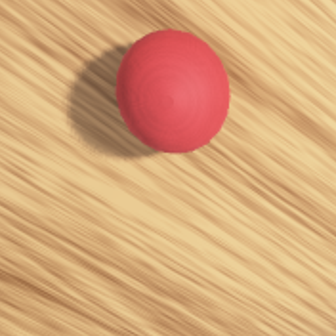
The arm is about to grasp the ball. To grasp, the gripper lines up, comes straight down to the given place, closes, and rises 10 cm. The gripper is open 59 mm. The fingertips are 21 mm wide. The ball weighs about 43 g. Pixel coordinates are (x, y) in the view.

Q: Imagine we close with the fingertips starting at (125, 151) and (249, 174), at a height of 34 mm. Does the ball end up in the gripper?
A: No.
